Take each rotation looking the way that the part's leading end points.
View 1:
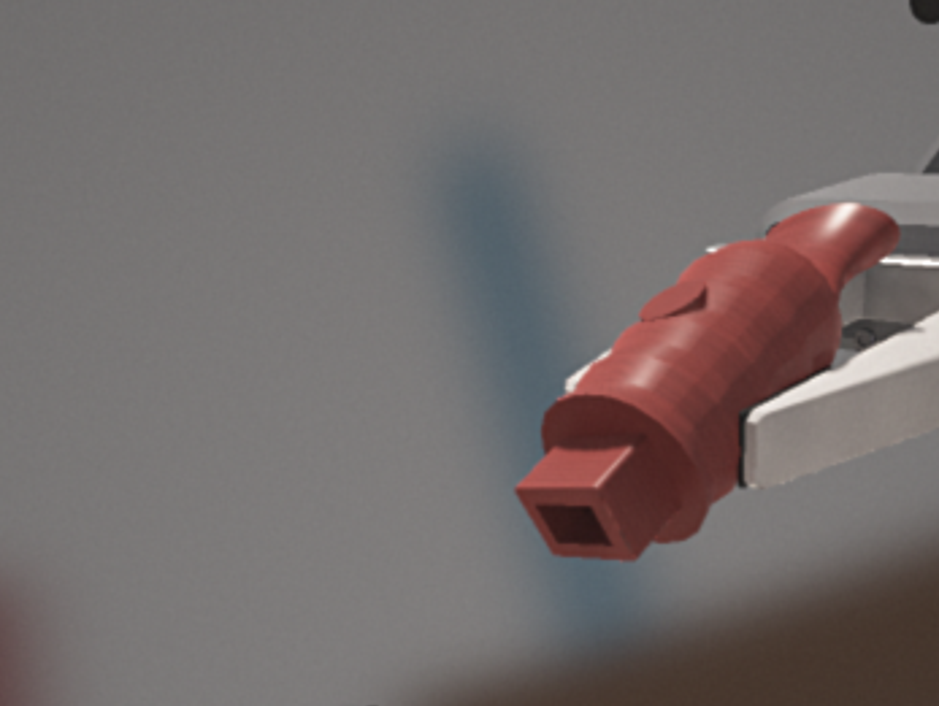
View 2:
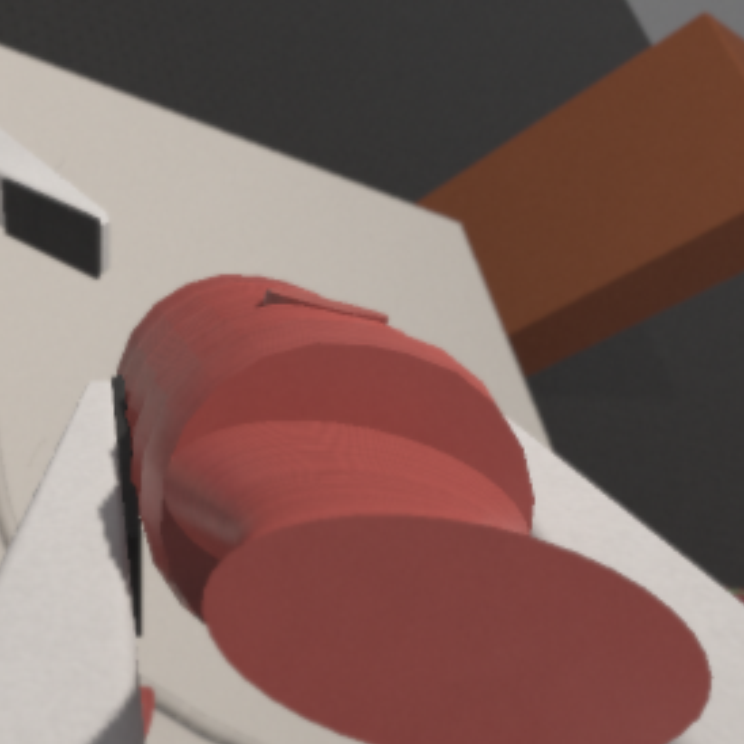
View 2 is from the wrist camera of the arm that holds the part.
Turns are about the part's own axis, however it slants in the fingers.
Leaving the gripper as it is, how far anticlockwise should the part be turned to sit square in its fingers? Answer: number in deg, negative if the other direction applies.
13.9
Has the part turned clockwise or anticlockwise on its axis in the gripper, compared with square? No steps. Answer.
Clockwise
